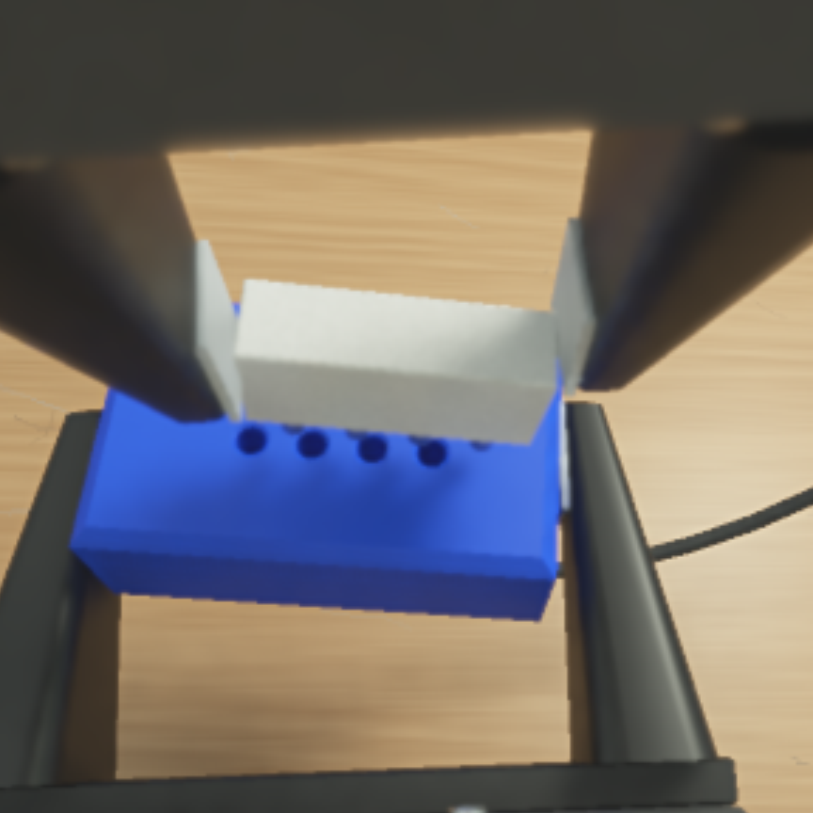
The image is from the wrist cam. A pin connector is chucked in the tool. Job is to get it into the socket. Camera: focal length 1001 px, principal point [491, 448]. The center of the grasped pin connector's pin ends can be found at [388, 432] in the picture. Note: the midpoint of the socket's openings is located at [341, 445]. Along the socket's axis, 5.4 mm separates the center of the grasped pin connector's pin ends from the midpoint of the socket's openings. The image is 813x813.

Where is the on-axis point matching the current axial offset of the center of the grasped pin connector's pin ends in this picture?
[337, 427]
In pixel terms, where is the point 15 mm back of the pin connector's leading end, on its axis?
[395, 382]
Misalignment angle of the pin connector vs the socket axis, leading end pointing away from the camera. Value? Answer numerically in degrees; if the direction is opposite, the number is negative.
4
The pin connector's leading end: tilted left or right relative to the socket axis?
Left
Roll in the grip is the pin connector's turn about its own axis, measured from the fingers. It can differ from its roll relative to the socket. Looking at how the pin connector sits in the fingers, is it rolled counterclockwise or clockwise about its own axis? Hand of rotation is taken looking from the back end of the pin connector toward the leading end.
Clockwise
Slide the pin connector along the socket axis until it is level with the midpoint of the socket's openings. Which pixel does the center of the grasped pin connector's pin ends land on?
[389, 450]
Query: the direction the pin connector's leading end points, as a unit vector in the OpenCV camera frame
[-0.14, 0.37, 0.92]
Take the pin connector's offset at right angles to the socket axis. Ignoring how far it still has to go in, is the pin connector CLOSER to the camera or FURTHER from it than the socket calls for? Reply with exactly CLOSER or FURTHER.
CLOSER
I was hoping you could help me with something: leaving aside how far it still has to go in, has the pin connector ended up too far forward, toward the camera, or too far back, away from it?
forward
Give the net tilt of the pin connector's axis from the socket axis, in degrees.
6
